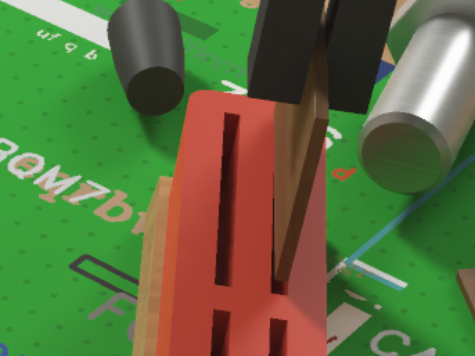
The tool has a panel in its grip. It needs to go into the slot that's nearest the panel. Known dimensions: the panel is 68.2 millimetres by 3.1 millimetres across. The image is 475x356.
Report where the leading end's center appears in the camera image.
(280, 192)
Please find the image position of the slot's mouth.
(281, 203)
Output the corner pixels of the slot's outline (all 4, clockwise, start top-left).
(275, 120), (291, 122), (288, 296), (270, 293)
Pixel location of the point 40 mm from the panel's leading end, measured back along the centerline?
(315, 48)
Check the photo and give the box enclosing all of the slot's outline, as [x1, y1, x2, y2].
[270, 120, 291, 296]
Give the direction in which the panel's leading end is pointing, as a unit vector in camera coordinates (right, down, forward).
[-0.12, 0.73, 0.67]
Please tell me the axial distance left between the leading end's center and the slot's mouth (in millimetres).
1.4 mm
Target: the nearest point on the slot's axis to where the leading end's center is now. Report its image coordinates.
(282, 198)
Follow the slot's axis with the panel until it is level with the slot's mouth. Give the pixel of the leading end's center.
(279, 197)
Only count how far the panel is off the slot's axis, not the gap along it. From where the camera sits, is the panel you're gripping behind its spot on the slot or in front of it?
Behind
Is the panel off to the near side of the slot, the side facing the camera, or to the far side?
far
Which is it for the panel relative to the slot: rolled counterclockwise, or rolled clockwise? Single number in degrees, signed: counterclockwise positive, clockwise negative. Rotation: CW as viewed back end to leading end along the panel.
1
